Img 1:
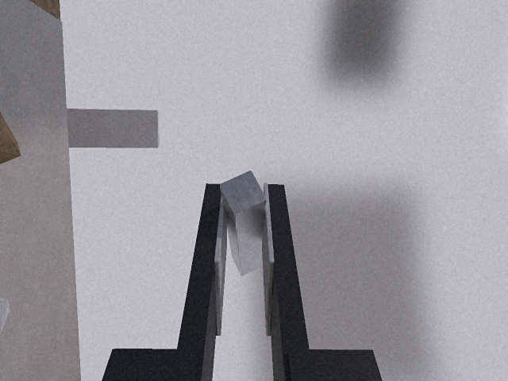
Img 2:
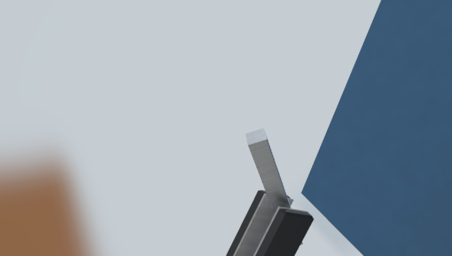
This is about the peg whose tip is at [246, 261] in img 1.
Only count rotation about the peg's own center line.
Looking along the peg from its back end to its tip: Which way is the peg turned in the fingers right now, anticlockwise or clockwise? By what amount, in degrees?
Anticlockwise, 27 degrees

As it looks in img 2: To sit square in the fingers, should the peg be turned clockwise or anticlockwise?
Anticlockwise

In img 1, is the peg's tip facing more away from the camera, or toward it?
Away

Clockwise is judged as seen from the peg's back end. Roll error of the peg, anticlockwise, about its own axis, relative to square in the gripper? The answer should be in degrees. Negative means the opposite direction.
27

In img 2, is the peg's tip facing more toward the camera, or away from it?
Toward
